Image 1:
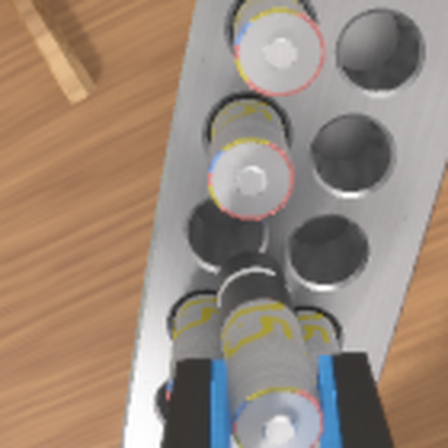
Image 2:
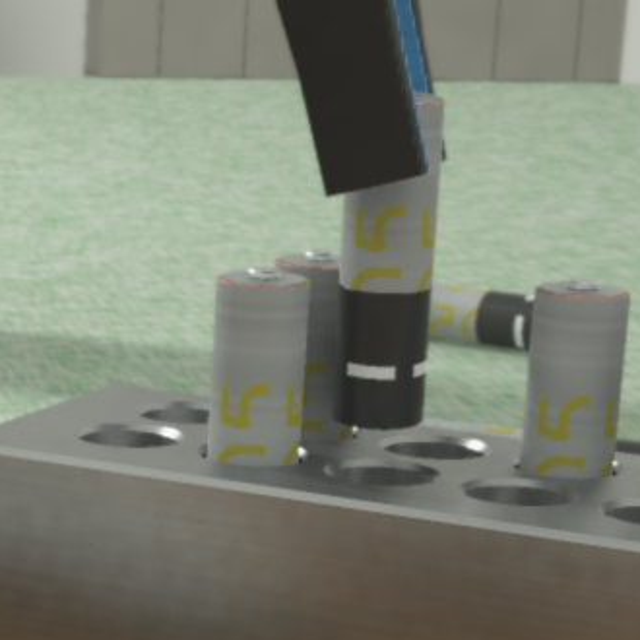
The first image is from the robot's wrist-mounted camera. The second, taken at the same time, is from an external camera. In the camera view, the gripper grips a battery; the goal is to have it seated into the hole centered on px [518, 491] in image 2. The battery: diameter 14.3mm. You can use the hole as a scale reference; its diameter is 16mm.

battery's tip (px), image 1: (250, 282)
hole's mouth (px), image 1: (353, 156)
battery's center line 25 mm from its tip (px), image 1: (262, 343)
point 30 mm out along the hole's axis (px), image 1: (379, 210)
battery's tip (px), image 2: (377, 419)
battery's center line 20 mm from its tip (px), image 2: (384, 293)
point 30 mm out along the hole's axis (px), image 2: (536, 290)
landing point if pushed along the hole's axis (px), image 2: (375, 448)
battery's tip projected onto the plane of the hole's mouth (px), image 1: (250, 272)

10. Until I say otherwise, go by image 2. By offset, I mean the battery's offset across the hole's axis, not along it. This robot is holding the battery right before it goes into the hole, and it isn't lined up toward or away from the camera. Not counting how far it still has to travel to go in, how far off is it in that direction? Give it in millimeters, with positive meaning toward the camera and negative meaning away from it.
-24 mm

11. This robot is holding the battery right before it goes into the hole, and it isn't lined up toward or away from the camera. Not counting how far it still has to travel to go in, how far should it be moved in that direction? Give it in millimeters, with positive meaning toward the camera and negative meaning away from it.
+24 mm

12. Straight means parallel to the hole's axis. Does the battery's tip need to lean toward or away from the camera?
It needs to lean toward the camera.

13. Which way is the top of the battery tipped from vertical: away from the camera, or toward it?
toward

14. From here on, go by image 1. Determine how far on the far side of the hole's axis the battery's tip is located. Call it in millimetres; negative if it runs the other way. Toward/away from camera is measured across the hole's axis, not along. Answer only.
20

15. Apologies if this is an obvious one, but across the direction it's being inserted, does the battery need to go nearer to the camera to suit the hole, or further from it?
nearer
